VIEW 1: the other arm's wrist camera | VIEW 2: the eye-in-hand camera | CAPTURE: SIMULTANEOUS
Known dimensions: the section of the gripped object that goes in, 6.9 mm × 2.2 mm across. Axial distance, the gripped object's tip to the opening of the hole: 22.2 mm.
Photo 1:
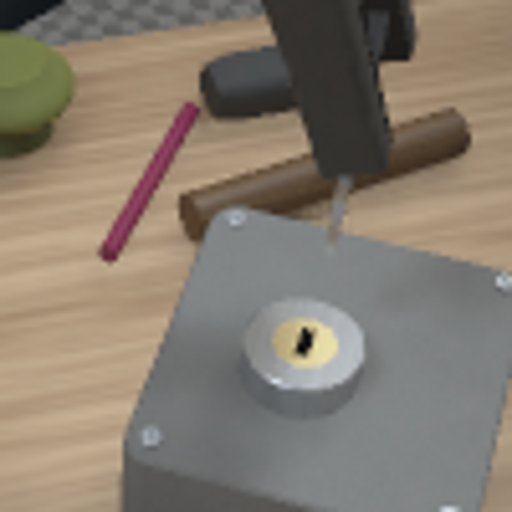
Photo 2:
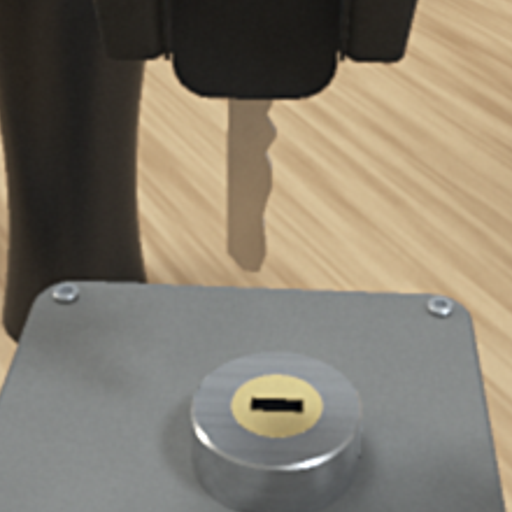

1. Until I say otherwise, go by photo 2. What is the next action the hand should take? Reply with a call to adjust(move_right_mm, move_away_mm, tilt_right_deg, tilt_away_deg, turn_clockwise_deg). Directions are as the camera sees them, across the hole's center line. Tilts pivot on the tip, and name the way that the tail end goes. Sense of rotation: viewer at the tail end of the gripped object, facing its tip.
adjust(3.9, -1.0, 0, 0, 3)
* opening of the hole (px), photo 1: (304, 342)
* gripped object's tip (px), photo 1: (330, 249)
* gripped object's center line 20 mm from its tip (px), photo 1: (347, 167)
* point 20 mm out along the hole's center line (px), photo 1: (319, 270)
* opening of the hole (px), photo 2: (276, 405)
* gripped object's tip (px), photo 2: (251, 267)
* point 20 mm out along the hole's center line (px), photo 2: (279, 285)
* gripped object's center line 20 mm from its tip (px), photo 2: (253, 136)
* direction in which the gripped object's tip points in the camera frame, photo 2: [-0.03, 0.94, 0.33]
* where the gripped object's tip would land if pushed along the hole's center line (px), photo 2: (249, 400)
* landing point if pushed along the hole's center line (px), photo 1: (313, 330)
